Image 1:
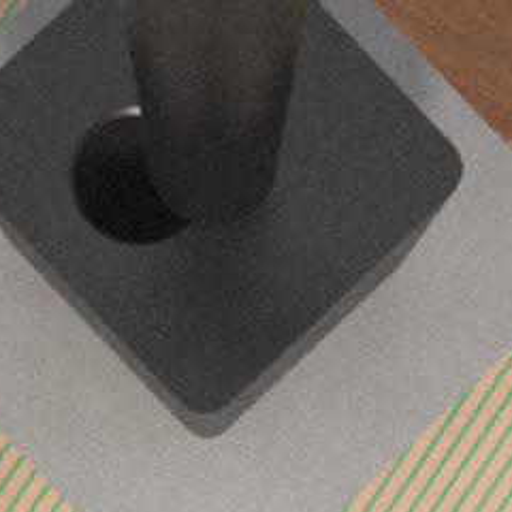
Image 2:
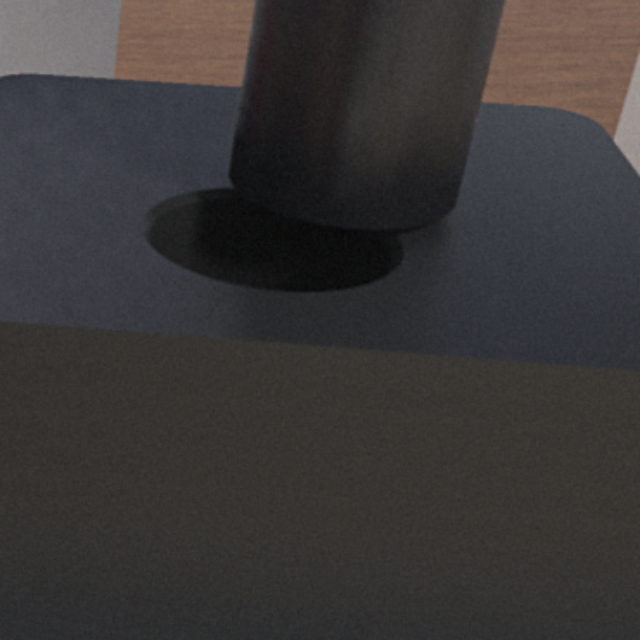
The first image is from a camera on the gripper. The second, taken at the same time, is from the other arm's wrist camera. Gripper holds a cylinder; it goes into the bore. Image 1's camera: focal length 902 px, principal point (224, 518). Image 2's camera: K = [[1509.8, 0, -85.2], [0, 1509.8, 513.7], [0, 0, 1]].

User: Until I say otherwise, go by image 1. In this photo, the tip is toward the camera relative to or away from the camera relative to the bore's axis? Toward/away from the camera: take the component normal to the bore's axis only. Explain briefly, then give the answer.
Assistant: Image 1: tip at (213, 164), bore at (139, 176)
Image 2: tip at (338, 196), bore at (271, 236)
Let g be the gap along the axis, d the offset away from image 1's camera, and s the offset to the right in image 1
s ≈ 18.7 mm
In image 1 it looks -0.9 mm out along the axis: 0.37 g + 0.93 d - 0.1 s = -0.9
In image 2 it looks 6.6 mm out along the axis: 0.92 g + 0.19 d + 0.33 s = 6.6
Solving: g = 0.3 mm, d = 0.9 mm
Final answer: away
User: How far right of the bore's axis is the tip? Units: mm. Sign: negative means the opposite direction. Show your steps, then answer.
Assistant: Tip at (213, 164), bore at (139, 176)
Gap along the axis ≈ 0.2 mm
Pushed straight in, it lands at (213, 164)
Its miss has a component of 75.1 px right
Scale that way ≈ 4.0 px/mm
Offset = 75.1 / 4.0 = 18.8 mm
Final answer: 18.8
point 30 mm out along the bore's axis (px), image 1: (127, 123)
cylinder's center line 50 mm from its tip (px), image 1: (214, 62)
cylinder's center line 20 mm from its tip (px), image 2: (366, 56)
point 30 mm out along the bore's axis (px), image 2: (309, 9)
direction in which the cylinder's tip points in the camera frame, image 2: [-0.03, 0.83, 0.56]
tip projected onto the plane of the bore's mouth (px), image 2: (338, 198)
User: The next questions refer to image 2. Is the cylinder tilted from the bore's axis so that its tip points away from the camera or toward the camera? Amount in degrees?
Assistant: 0°
